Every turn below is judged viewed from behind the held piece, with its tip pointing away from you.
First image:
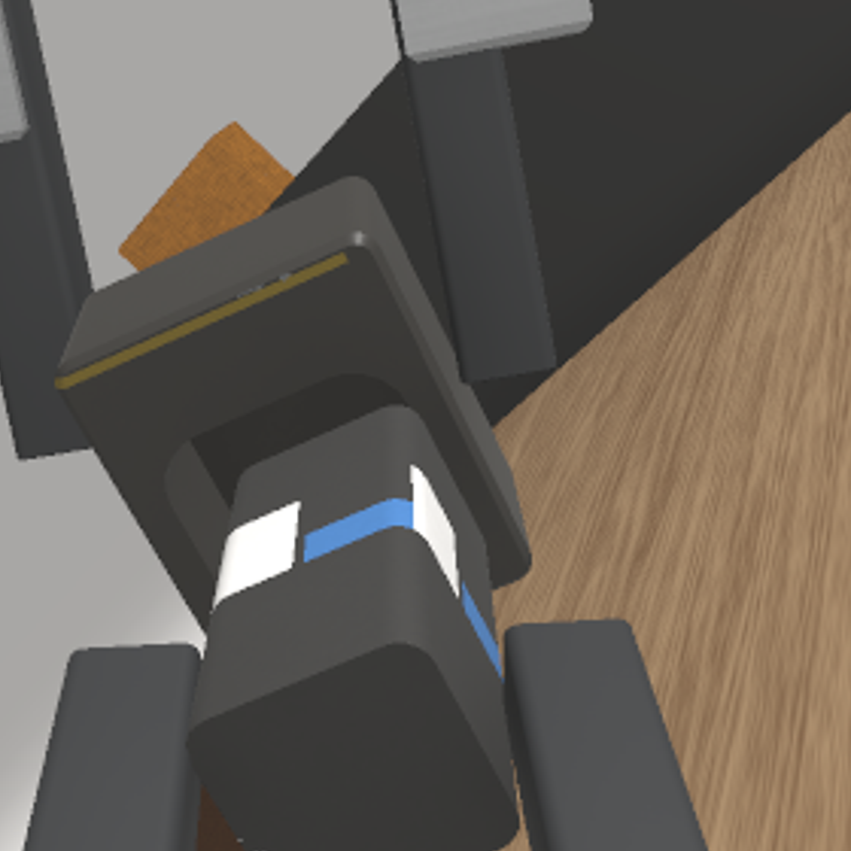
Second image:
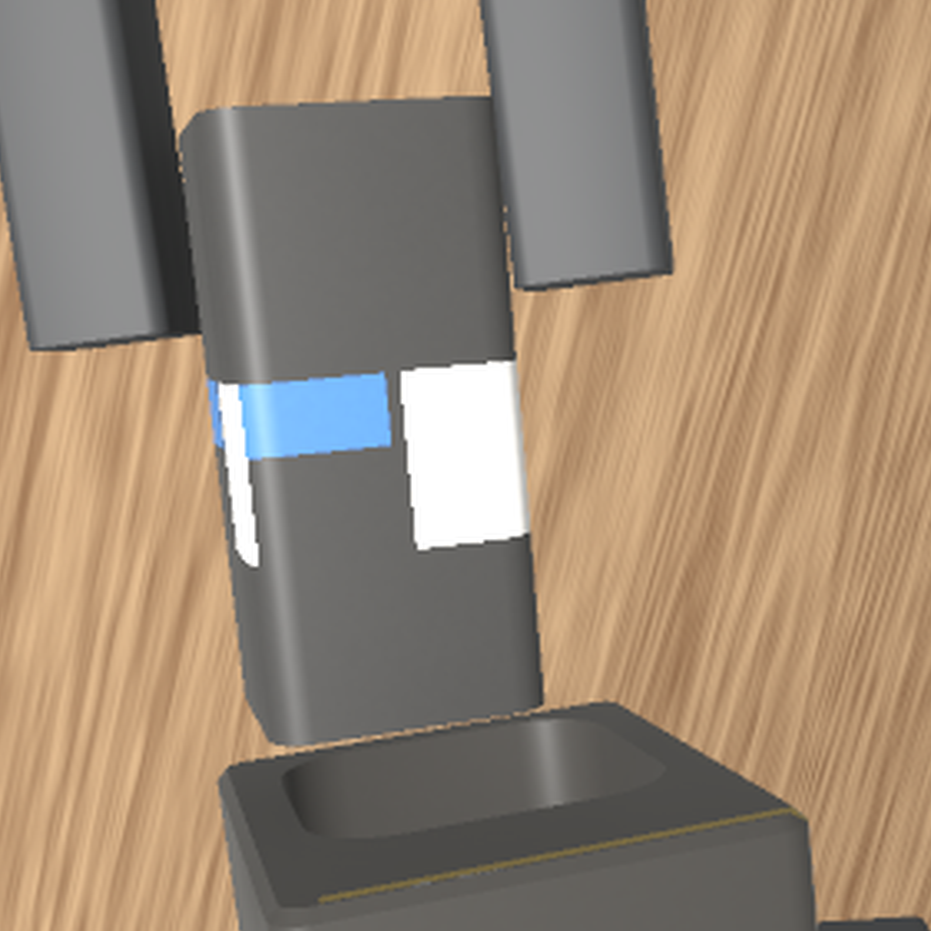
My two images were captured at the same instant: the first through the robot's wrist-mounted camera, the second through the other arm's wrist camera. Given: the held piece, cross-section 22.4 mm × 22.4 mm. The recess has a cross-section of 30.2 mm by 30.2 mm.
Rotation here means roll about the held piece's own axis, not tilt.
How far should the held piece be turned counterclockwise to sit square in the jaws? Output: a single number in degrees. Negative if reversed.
-24

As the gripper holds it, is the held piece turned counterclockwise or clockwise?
counterclockwise
